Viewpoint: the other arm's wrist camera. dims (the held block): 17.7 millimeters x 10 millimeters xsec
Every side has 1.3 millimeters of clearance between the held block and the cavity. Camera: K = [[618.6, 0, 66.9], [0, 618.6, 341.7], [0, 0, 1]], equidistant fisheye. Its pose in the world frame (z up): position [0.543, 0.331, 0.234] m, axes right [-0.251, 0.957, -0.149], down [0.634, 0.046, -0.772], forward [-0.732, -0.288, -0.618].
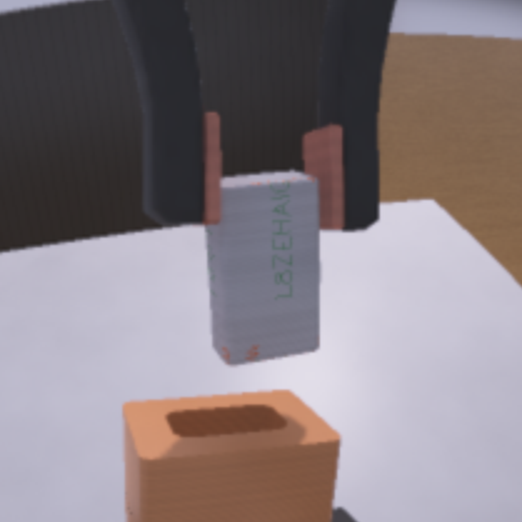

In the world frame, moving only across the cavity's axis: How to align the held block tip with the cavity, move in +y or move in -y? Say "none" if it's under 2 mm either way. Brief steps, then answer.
Move right ≈ -6.6 mm, along [-0.02, 1.00, 0.02]
Move away from the camera ≈ -5.5 mm, along [-0.91, -0.01, -0.42]
y: -6.6 × 1.0 + -5.5 × -0.01 = -6.5 mm
So: -y
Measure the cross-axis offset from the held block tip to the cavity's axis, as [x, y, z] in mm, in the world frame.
[5.2, -6.6, 2.2]
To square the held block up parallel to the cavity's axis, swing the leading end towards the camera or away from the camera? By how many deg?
towards, 9°
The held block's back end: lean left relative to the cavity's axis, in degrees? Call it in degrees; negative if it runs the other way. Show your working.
Leading end at (265, 348)
20 mm back along its center line: (262, 237)
If it were straight, that would be at (266, 234)
The difference has a component of 4.0 px left
At about 5.91 px/mm, that's 4.0 / 5.91 = 0.7 mm
Its back end leans asin(0.7 / 20) = 2° that way, so its leading end points right
So: +2
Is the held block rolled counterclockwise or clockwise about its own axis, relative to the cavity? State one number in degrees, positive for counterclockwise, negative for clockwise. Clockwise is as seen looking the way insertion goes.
+2
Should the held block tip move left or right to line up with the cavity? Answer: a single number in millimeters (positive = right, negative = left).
-6.6
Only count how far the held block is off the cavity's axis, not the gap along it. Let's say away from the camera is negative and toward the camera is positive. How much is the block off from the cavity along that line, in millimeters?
-5.5 mm
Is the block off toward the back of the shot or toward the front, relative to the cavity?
Toward the back
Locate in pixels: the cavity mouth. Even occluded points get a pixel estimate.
(225, 419)
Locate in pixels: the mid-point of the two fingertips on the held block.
(266, 227)
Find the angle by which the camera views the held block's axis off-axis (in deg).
66°
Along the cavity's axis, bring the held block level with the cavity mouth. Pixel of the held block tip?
(263, 409)
